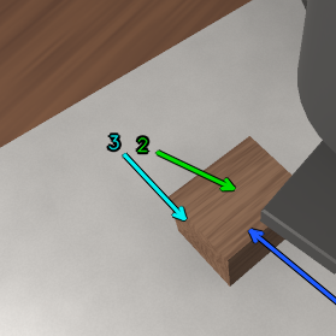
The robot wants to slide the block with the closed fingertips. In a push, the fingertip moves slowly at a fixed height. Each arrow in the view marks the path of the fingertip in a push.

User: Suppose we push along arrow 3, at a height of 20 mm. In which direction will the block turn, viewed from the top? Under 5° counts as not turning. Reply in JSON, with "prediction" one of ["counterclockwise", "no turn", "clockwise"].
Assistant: {"prediction": "counterclockwise"}
